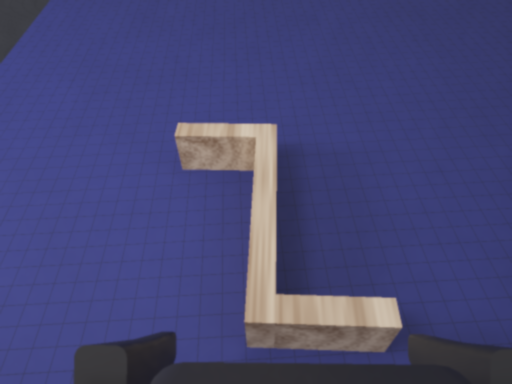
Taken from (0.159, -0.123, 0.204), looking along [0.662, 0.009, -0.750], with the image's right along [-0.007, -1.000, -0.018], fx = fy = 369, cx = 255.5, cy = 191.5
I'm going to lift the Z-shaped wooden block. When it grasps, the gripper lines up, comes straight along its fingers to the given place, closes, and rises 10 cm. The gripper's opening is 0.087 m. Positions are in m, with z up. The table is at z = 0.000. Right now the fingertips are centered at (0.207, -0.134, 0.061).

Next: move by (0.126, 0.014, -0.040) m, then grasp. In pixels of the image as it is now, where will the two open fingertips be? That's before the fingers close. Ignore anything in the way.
(190, 177) and (318, 177)

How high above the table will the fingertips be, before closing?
0.021 m

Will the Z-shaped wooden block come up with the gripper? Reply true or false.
true

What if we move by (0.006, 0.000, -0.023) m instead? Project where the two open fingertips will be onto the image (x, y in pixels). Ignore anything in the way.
(187, 350) and (388, 353)

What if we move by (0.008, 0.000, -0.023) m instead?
(188, 345) and (387, 347)
